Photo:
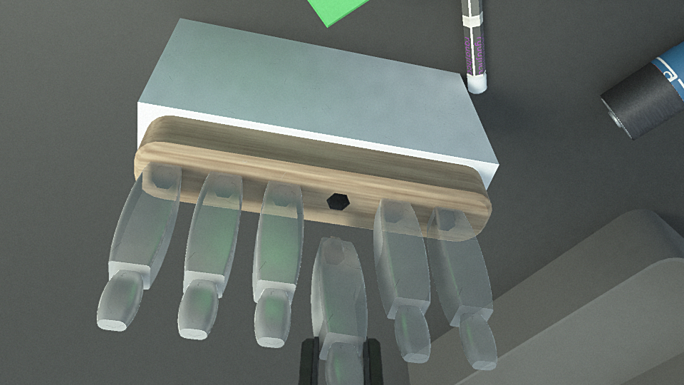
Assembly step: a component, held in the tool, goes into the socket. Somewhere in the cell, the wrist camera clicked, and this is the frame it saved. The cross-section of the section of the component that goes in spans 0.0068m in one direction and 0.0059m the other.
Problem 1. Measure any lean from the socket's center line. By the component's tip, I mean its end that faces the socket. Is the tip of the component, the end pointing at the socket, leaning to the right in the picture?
No
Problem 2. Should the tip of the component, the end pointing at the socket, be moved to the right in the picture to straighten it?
Yes
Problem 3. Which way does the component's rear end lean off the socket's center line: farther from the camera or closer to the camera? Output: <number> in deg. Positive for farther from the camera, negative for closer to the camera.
-10.2
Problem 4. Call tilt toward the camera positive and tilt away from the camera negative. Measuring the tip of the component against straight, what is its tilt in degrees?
-10.2°
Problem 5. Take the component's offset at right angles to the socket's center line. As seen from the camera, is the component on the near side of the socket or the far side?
far
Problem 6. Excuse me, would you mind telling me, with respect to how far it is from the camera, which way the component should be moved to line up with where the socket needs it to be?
Nearer the camera
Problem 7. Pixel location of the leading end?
(333, 242)
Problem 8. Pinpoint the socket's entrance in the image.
(338, 201)
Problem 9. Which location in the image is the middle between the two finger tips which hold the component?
(340, 343)
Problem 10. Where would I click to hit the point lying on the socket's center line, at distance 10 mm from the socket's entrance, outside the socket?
(339, 221)
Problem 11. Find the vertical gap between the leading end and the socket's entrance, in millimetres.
11.1
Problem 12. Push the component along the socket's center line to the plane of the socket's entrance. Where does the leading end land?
(332, 219)
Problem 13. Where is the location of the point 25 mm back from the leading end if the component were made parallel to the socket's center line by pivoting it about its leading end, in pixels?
(335, 301)
